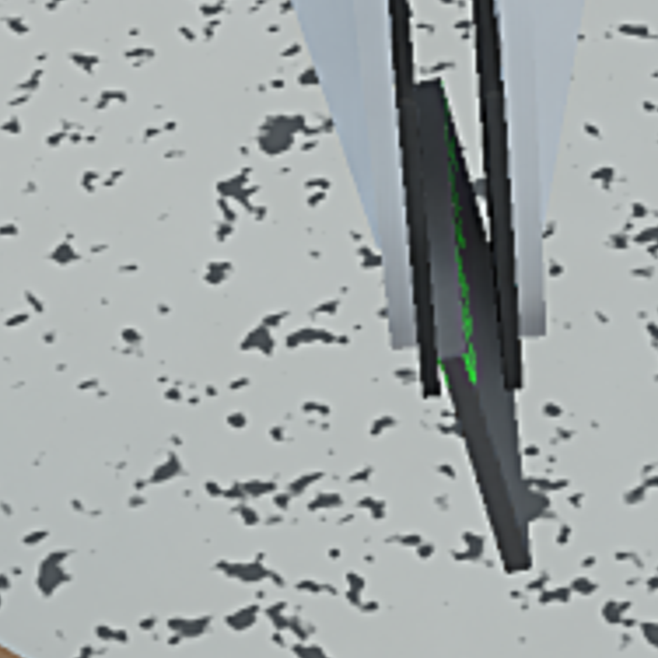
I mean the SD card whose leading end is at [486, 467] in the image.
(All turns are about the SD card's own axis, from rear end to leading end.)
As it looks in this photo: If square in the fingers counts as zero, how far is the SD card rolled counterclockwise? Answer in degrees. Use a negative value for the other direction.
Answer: +9

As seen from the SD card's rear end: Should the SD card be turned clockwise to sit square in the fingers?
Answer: No

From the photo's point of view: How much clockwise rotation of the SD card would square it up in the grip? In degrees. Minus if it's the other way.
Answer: +9

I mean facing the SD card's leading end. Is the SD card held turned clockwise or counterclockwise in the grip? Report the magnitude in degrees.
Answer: Counterclockwise, 9°

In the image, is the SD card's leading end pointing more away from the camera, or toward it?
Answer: Toward
